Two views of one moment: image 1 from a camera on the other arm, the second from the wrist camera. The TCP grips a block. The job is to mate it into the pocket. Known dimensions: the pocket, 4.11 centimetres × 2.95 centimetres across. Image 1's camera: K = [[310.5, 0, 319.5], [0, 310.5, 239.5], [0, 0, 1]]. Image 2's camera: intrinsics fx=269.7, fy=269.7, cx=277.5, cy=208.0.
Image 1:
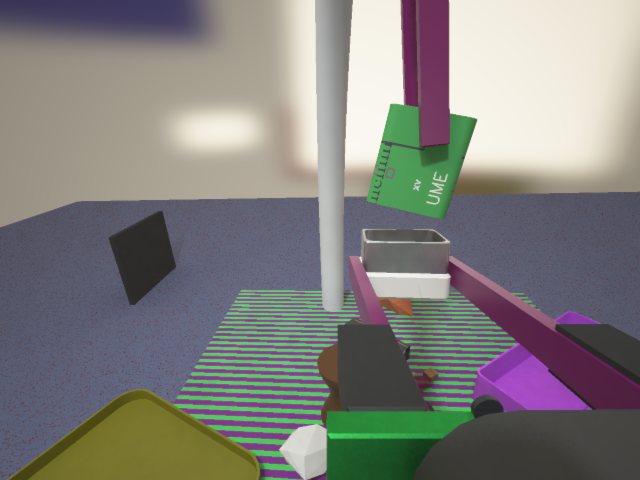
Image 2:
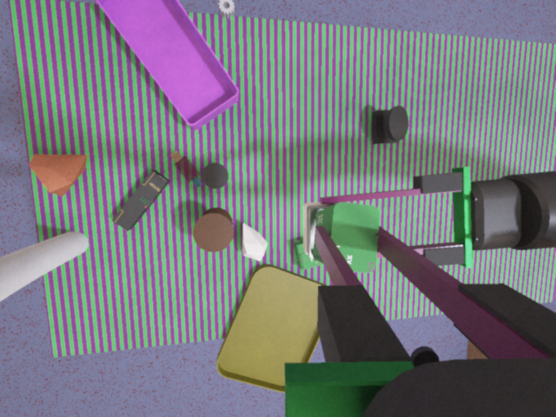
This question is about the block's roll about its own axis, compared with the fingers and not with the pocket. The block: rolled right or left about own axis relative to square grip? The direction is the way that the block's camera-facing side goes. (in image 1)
left
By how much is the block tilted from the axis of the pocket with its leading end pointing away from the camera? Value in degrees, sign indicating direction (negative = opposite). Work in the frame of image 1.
1
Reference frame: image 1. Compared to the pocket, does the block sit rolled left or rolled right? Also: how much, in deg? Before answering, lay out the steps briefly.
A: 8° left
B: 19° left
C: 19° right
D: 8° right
Across its leading end, its midline runs from [368, 197] to [442, 215]
Matched to the pocket, that would run from [367, 198] to [440, 214]
So it's rolled about 8° left
Answer: A
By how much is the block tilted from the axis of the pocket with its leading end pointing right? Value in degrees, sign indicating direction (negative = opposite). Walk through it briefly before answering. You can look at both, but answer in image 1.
Leading end at [404, 206]
20 mm back along its center line: [414, 169]
If it were straight, that would be at [406, 168]
The difference has a component of 8.3 px right
At about 1.97 px/mm, that's 8.3 / 1.97 = 4.2 mm
Its tail end leans asin(4.2 / 20) = 12° that way, so its leading end points left
Answer: -12
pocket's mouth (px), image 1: [402, 235]
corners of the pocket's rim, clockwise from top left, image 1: [363, 229], [433, 229], [448, 242], [366, 241]
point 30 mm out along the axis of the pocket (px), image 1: [405, 180]
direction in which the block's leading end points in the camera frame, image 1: [-0.19, 0.93, 0.31]
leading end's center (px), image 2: [332, 237]
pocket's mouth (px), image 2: [328, 233]
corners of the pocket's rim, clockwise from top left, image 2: [310, 208], [346, 208], [345, 256], [310, 257]
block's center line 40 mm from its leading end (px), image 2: [350, 237]
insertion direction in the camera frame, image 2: [-0.02, -0.10, 0.99]
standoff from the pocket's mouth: 16.2 mm
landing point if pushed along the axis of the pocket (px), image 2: [328, 233]
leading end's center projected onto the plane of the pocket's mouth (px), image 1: [402, 235]
